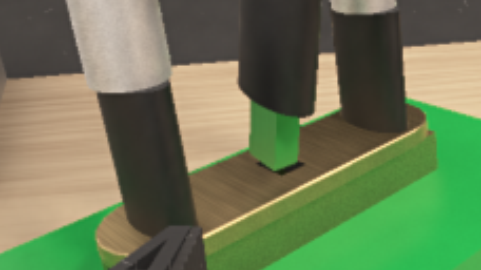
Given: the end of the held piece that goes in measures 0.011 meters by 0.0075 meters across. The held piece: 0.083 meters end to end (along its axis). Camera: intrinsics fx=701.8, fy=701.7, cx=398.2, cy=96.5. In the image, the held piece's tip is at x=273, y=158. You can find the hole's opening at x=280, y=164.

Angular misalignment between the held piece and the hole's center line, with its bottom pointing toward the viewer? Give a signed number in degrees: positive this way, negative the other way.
-7

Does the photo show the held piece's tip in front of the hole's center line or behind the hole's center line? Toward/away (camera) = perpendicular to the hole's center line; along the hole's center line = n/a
in front

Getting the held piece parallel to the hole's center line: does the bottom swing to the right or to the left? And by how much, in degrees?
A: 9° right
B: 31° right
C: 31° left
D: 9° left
A

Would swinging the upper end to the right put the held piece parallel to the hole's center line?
no
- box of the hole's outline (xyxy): [255, 152, 306, 176]
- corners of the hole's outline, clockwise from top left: x=255, y=163, x=279, y=152, x=306, y=164, x=281, y=176
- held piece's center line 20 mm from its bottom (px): x=275, y=90
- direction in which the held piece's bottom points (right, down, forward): [-0.11, 0.89, 0.44]
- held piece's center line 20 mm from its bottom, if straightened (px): x=262, y=87
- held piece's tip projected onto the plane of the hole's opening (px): x=276, y=180
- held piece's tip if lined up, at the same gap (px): x=277, y=142
